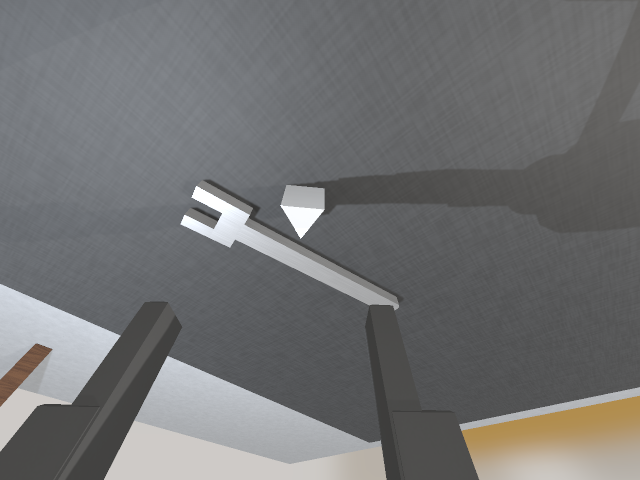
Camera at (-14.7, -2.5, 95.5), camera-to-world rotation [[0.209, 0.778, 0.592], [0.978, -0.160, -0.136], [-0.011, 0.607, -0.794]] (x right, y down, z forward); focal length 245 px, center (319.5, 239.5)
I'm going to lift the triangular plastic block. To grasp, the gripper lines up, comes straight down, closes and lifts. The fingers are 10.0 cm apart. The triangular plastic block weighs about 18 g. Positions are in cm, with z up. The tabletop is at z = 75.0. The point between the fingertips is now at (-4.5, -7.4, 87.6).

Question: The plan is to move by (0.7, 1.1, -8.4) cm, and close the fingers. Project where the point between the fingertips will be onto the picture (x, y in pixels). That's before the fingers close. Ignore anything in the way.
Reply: (305, 229)

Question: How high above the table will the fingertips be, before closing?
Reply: 4.1 cm

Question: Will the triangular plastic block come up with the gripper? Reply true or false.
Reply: false
